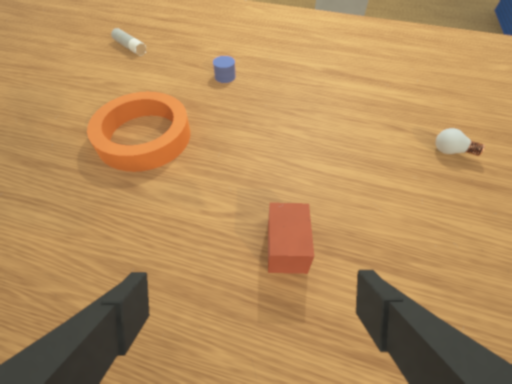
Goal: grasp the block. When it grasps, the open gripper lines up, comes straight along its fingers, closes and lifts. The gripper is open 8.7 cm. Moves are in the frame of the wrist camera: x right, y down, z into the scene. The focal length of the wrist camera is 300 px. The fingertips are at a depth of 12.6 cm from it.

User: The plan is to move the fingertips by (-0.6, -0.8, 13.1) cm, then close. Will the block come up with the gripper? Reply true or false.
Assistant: false

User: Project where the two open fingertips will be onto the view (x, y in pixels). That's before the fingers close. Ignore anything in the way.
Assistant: (196, 233) and (297, 232)
